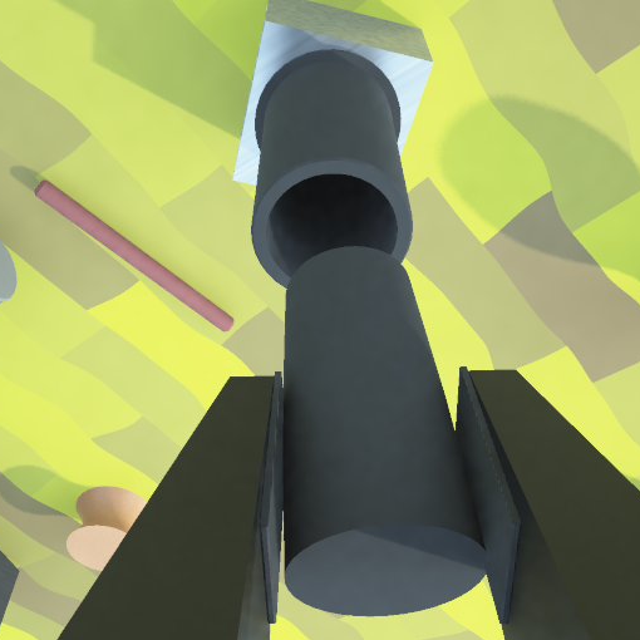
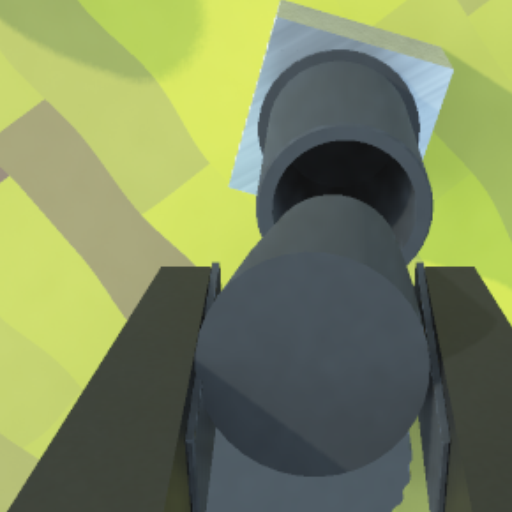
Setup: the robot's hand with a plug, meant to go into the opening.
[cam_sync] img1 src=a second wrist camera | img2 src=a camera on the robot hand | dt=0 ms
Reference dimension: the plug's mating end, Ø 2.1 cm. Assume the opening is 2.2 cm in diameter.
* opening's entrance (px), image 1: [331, 234]
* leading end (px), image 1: [347, 294]
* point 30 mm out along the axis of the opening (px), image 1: [335, 345]
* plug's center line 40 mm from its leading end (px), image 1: [380, 538]
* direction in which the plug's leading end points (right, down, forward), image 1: [-0.02, -0.76, 0.65]
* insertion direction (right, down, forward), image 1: [0.05, -0.65, 0.76]
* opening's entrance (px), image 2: [344, 209]
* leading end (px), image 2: [332, 261]
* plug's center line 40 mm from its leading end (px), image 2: [314, 352]
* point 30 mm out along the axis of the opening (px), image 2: [350, 289]
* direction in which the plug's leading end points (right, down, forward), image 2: [0.06, -0.19, 0.98]
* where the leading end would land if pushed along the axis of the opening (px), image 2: [330, 214]
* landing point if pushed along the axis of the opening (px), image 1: [343, 230]
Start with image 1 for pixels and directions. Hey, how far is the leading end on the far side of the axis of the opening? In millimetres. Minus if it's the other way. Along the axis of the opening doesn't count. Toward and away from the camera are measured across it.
-1
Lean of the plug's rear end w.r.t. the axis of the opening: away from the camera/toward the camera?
away
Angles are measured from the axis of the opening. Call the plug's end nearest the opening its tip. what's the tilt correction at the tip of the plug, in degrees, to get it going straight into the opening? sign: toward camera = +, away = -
-9°
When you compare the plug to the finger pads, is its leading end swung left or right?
left
